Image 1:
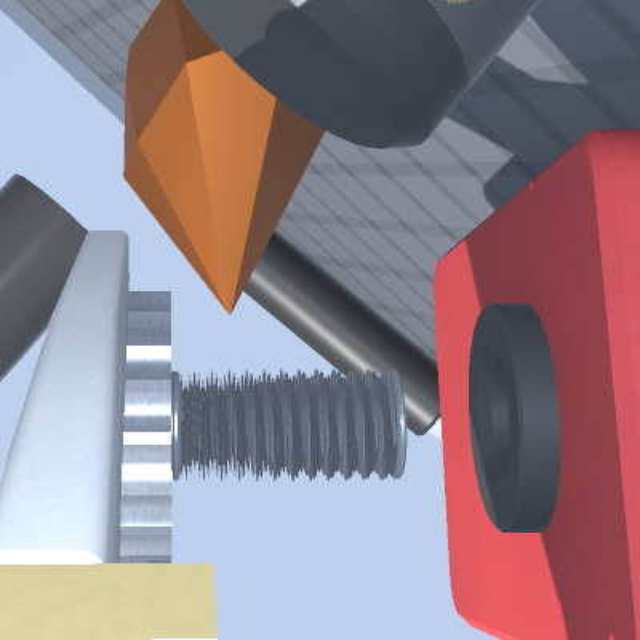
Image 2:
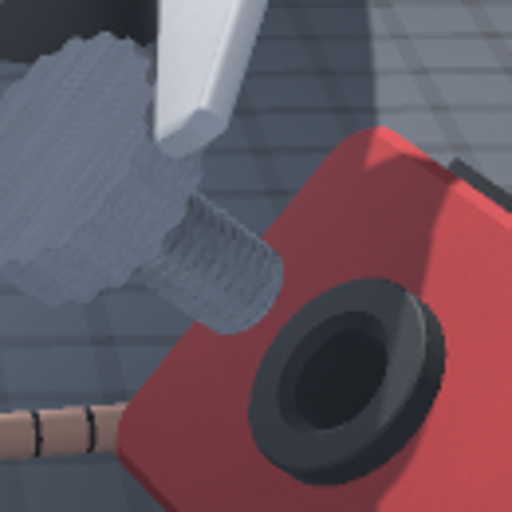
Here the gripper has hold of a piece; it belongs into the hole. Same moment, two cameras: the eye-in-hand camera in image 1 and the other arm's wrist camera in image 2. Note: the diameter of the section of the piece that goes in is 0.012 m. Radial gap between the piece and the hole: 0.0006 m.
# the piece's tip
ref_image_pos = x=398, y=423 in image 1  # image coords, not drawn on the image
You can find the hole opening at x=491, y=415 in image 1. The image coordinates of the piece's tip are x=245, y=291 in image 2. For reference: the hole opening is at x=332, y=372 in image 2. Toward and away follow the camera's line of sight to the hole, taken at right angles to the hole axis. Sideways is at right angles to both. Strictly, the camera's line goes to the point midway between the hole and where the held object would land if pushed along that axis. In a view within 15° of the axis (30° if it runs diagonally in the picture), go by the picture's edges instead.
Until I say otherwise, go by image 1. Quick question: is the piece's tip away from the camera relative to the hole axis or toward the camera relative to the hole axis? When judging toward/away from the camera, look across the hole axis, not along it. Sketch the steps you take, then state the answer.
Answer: Image 1: tip at x=398, y=423, hole at x=491, y=415
Image 2: tip at x=245, y=291, hole at x=332, y=372
Let g be the gap along the axis, d the offset away from image 1's camera, and s the offset downward in image 1
s ≈ 0.8 mm
In image 1 it looks 10.0 mm out along the axis: 0.97 g + 0.22 d = 10.0
In image 2 it looks 13.7 mm out along the axis: 0.74 g - 0.66 d - 0.07 s = 13.7
Solving: g = 12.0 mm, d = -7.4 mm
=> toward
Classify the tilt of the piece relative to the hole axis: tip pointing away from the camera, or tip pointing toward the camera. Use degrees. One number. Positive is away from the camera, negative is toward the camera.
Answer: 0
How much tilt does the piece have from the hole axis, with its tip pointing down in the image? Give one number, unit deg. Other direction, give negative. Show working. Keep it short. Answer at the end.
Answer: Tip at x=398, y=423
20 mm back along its center line: x=213, y=424
If it were straight, that would be at x=213, y=424
The difference has a component of 0.0 px down in the image
At about 9.54 px/mm, that's 0.0 / 9.54 = 0.0 mm
Its back end leans asin(0.0 / 20) = 0° that way
=> 0
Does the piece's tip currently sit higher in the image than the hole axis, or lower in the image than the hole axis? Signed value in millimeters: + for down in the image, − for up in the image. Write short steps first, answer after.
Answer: Tip at x=398, y=423, hole at x=491, y=415
Gap along the axis ≈ 11.9 mm
Pushed straight in, it lands at x=507, y=423
Its miss has a component of 7.5 px down in the image
Scale that way ≈ 9.29 px/mm
Offset = 7.5 / 9.29 = 0.8 mm
=> +0.8
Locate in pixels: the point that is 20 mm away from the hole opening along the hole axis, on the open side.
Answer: x=316, y=416
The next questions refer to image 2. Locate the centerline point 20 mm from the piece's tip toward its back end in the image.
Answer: x=134, y=210
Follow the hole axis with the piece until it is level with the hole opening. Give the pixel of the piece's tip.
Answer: x=308, y=337
